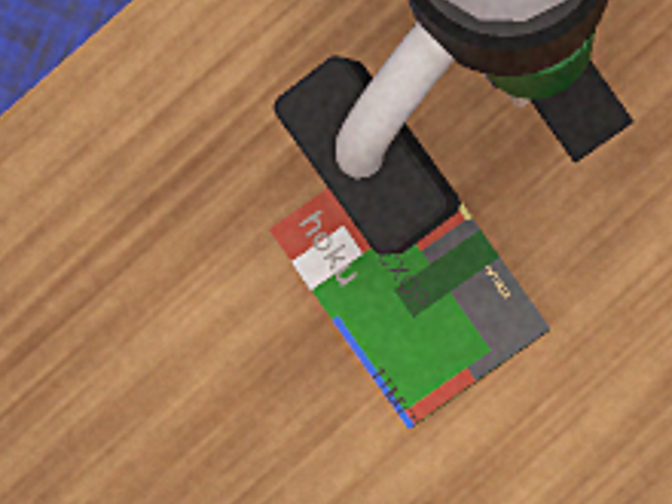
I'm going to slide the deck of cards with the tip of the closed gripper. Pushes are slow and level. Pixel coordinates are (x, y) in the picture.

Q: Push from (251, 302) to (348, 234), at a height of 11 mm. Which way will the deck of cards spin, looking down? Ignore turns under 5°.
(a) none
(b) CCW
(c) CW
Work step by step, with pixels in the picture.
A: In the picture, it goes mostly right.
The center of mass is at (410, 280).
The push's line passes above the center of mass.
Pushing right, above the center of mass, turns it clockwise.
Answer: c
